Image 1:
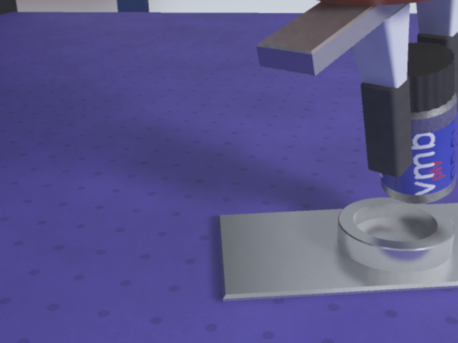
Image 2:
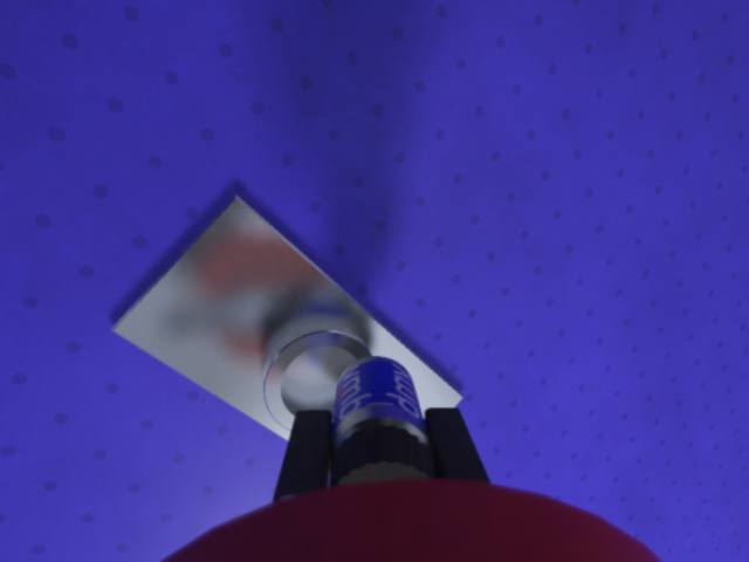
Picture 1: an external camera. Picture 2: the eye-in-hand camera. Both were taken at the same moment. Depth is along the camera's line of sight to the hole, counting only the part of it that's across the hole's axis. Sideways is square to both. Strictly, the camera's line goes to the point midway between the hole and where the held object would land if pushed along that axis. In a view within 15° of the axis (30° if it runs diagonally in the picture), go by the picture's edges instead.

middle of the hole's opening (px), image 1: [395, 221]
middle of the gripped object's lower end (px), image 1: [417, 185]
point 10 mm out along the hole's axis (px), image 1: [397, 193]
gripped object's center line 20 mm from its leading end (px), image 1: [416, 136]
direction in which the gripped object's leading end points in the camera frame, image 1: [0.20, 0.81, 0.55]
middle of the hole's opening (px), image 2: [323, 385]
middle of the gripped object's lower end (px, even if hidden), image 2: [375, 388]
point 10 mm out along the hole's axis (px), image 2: [329, 400]
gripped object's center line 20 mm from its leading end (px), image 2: [378, 426]
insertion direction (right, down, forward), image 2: [-0.30, -0.23, 0.93]
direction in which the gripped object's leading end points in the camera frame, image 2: [-0.04, -0.25, 0.97]
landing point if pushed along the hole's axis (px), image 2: [368, 377]
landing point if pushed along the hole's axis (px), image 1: [415, 205]

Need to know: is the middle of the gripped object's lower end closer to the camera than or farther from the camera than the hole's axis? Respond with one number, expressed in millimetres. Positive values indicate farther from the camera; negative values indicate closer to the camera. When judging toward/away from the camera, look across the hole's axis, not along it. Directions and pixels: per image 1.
14.1

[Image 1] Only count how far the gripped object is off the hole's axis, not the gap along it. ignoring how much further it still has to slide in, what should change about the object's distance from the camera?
make it closer

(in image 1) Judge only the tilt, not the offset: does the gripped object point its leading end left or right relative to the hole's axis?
right

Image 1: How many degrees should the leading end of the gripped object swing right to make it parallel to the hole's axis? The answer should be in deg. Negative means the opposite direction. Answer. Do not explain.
-5.9

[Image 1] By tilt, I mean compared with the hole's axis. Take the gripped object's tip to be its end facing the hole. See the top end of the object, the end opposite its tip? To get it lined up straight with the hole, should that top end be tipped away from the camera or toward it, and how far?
Away from the camera, 14.1 degrees.

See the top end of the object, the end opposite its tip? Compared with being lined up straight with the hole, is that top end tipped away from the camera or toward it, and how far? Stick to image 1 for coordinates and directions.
Toward the camera, 14.1 degrees.
